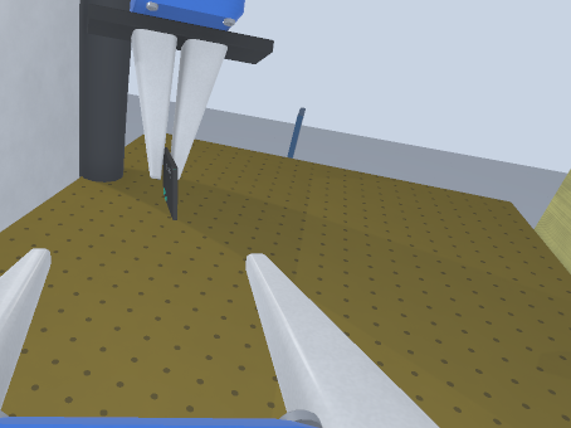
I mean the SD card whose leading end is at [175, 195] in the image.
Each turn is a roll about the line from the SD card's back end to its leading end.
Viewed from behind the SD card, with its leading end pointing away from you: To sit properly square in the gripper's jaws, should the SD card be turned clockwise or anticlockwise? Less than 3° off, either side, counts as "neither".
anticlockwise

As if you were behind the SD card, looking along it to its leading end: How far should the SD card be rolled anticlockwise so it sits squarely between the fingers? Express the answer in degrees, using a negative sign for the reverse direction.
+10.3

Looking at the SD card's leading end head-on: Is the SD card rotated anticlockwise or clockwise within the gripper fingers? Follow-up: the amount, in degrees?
10.3° anticlockwise

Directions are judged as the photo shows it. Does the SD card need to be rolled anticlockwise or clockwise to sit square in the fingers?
clockwise
